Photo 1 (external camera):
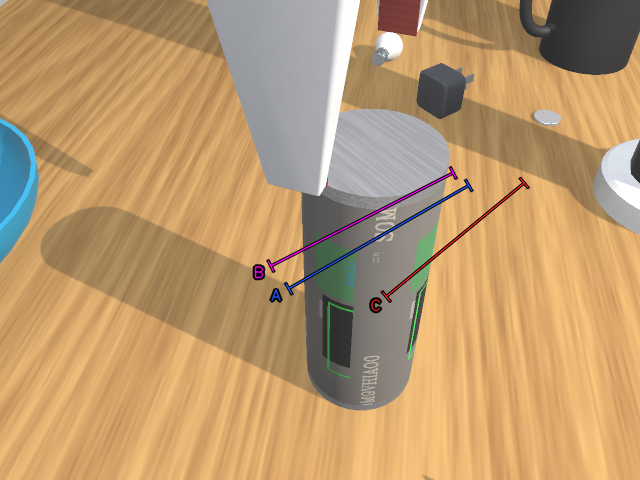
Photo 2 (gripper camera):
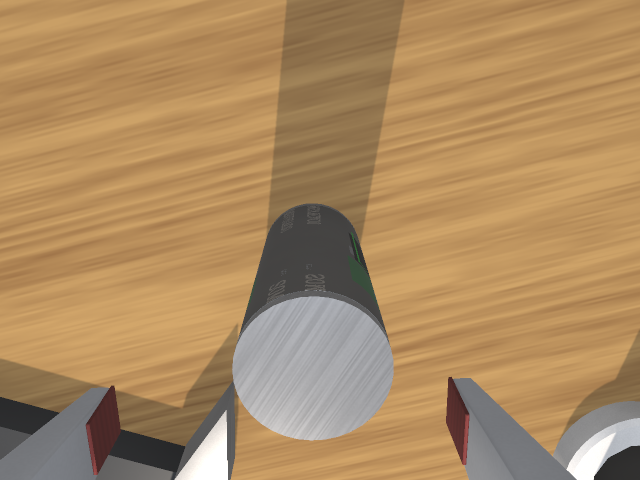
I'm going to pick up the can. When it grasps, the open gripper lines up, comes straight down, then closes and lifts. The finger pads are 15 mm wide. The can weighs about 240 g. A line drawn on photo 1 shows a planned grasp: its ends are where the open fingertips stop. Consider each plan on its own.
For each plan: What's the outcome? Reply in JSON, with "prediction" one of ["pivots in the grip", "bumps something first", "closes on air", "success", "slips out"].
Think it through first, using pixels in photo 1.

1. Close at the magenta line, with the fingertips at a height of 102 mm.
Open fingertips: (270, 266) and (453, 172)
Way in: clear.
The fingers overlap it by 32 mm from their tips.
Width at the pads: 52 mm
Once gripped, the pads press on it head-on.
Weight: about 240 g
Center of mass: (365, 275), 1 mm horizontally from the middle of where it's gripped
The pads can hold that.
Answer: {"prediction": "success"}

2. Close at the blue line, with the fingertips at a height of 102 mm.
Open fingertips: (288, 288) and (468, 185)
Way in: clear.
The fingers overlap it by 32 mm from their tips.
Width at the pads: 52 mm
Once gripped, the pads press on it about 10° from head-on.
Weight: about 240 g
Center of mass: (365, 275), 11 mm horizontally from the middle of where it's gripped
The pads can hold that.
Answer: {"prediction": "success"}
